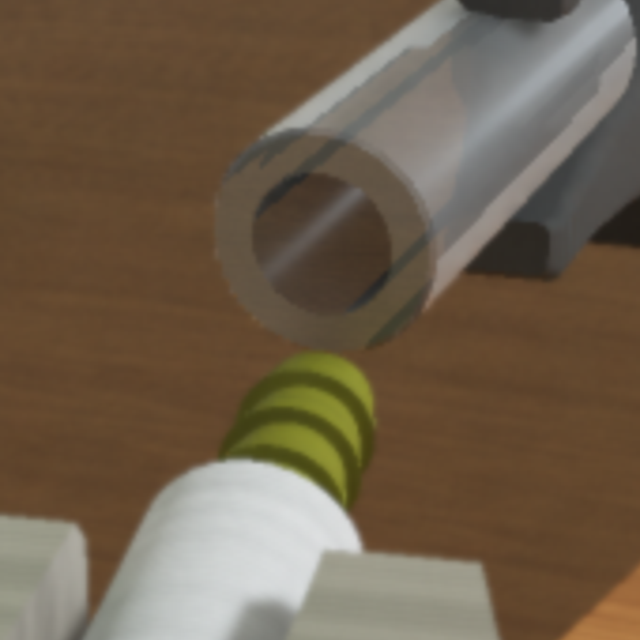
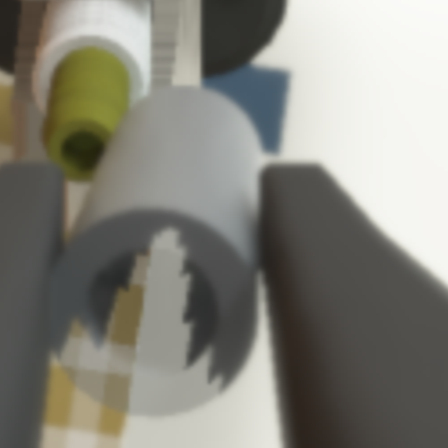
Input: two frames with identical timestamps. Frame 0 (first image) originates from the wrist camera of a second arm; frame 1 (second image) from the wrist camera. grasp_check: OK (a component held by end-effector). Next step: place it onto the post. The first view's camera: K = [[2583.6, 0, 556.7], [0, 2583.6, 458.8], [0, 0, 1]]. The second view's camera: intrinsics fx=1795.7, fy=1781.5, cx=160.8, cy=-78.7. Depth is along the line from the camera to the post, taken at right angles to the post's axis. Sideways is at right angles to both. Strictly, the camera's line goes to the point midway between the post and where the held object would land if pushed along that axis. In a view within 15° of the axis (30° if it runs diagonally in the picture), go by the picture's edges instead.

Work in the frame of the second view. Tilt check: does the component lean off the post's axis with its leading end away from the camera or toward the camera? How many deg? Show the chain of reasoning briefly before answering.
Leading end at (185,160)
30 mm back along its center line: (162,261)
If it were straight, that would be at (191,339)
The difference has a component of 73.3 px toward the camera
At about 14.72 px/mm, that's 73.3 / 14.72 = 5.0 mm
Its tail end leans asin(5.0 / 30) = 10° that way, so its leading end points away from the camera
Answer: Away, 10 deg
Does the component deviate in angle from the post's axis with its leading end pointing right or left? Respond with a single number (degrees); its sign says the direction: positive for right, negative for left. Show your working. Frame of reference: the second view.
Leading end at (185,160)
30 mm back along its center line: (162,261)
If it were straight, that would be at (191,339)
The difference has a component of 31.9 px left
At about 16.16 px/mm, that's 31.9 / 16.16 = 2.0 mm
Its tail end leans asin(2.0 / 30) = 4° that way, so its leading end points right
Answer: 4
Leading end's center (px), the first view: (321,244)
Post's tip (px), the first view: (319,400)
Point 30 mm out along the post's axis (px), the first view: (411,181)
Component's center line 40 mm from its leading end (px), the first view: (541,44)
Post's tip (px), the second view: (82,151)
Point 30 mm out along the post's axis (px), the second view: (62,326)
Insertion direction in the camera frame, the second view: [0.00, -0.24, 0.97]
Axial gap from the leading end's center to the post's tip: 1.3 mm
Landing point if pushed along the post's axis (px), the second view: (184,153)
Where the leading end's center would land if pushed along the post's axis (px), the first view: (316,255)
